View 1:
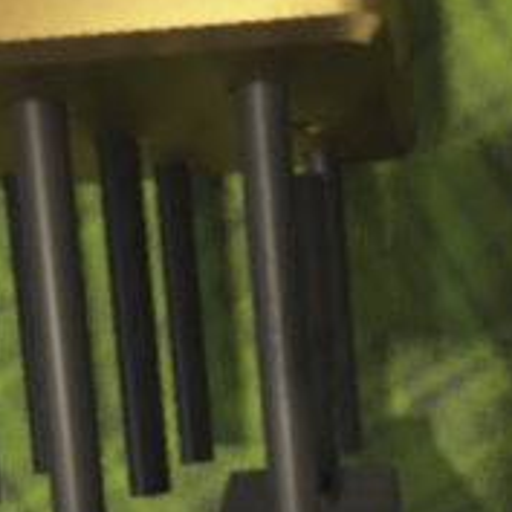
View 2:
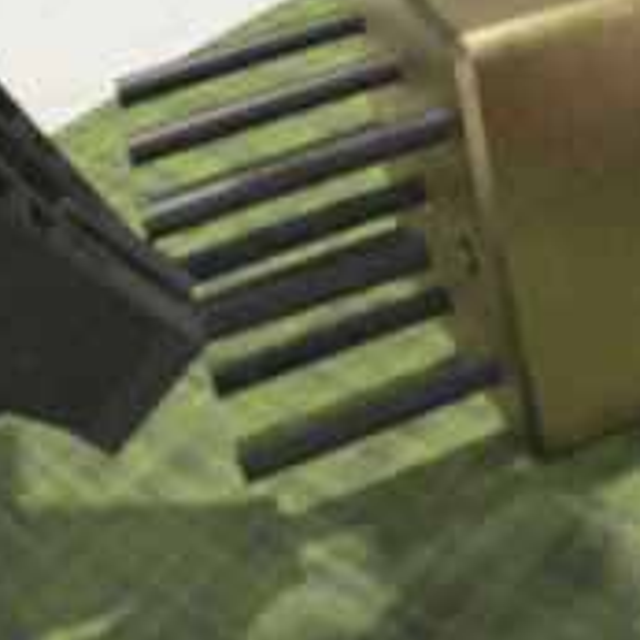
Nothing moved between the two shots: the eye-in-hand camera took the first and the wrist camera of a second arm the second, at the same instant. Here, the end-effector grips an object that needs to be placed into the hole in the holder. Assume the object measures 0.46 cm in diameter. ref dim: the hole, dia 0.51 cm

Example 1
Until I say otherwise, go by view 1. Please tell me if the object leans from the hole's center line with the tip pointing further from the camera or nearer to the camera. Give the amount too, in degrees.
Further, 1 degree
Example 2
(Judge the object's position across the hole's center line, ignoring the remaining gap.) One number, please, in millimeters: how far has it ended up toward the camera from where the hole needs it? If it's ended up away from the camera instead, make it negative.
+3.2 mm
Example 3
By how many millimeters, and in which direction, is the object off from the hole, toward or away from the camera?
3.2 mm toward the camera
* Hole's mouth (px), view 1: (297, 128)
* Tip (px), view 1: (302, 175)
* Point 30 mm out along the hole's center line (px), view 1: (319, 407)
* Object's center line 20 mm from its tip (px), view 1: (311, 368)
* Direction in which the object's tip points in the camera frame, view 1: [-0.04, -1.00, -0.07]
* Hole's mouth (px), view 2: (468, 255)
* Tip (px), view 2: (427, 252)
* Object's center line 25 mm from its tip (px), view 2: (242, 314)
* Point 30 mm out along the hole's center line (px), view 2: (253, 335)
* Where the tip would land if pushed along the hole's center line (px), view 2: (466, 238)
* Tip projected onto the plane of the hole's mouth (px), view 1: (297, 122)
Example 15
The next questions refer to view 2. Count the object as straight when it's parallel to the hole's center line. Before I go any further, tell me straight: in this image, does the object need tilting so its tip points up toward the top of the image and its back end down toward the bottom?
Yes
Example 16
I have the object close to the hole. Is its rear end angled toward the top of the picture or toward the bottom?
Top
